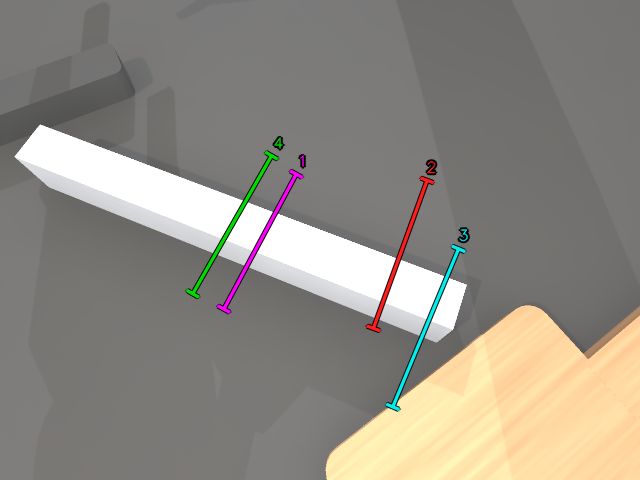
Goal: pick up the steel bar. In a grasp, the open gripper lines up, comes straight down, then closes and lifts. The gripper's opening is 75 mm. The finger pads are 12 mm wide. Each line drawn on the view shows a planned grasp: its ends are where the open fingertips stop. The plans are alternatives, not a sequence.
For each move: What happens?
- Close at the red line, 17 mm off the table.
It swings in the fingers, since they grip too far from its center of mass.
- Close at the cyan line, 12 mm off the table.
A finger hits the cutting board on the way in.
